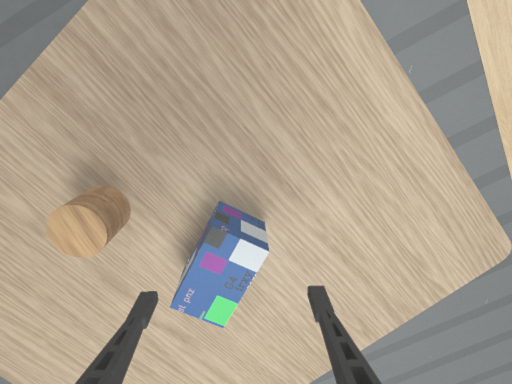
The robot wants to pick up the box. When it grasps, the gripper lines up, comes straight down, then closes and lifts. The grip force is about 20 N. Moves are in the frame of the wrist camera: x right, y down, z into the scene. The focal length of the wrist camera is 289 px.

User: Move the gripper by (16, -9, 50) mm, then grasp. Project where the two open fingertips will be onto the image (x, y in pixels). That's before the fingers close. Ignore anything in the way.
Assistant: (203, 259) and (316, 255)

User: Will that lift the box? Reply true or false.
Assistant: false
